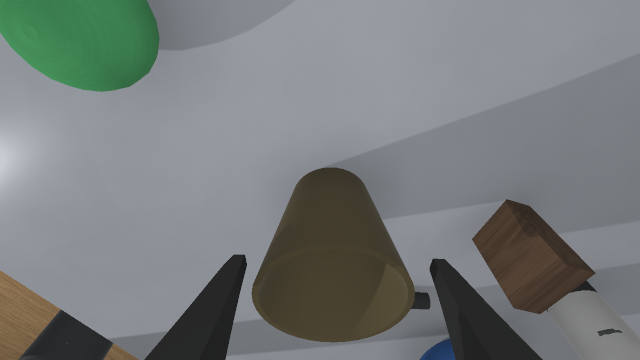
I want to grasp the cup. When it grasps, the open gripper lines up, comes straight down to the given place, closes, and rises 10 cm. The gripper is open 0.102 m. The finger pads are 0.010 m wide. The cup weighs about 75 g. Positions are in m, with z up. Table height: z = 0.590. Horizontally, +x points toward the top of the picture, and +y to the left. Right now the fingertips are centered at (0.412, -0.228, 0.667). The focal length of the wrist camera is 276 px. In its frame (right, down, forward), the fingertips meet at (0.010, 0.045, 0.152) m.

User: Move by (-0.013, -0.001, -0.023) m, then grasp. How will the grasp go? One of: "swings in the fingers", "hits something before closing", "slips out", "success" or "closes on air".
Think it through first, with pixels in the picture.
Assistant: Open fingertips: (259, 245) and (417, 248)
Their height above the table: 0.054 m
Way in: clear.
The fingers overlap it by 0.036 m from their tips.
Width at the pads: 0.086 m
Once gripped, the pads press on it head-on.
Weight: about 75 g
Center of mass: (331, 236), 0.005 m horizontally from the middle of where it's gripped
The pads can hold that.
Answer: success
